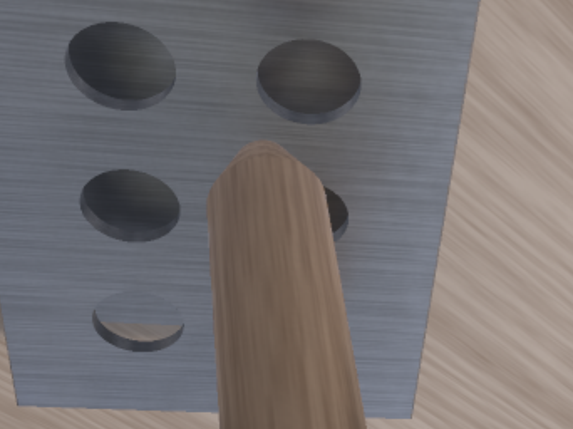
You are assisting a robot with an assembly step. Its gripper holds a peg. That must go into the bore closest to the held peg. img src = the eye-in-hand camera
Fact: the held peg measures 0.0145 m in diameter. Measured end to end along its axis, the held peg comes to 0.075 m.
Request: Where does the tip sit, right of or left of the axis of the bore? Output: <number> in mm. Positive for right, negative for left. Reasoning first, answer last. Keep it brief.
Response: Tip at [261, 160], bore at [308, 83]
Gap along the axis ≈ 18.2 mm
Pushed straight in, it lands at [272, 79]
Its miss has a component of 37.0 px left
Scale that way ≈ 7.2 px/mm
Offset = 37.0 / 7.2 = 5.1 mm
Final answer: -5.1

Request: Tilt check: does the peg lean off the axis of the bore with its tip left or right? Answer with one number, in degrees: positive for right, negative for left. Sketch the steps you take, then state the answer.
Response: Tip at [261, 160]
30 mm back along its center line: [281, 328]
If it were straight, that would be at [239, 331]
The difference has a component of 41.2 px right
At about 9.3 px/mm, that's 41.2 / 9.3 = 4.4 mm
Its back end leans asin(4.4 / 30) = 8° that way, so its tip points left
Final answer: -8

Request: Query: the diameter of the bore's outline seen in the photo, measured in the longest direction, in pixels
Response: 106 px

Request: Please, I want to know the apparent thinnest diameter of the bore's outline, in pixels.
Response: 85 px

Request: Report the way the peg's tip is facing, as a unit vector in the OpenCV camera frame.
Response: [-0.23, -0.64, 0.73]

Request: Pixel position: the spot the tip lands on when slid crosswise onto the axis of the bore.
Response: [302, 163]
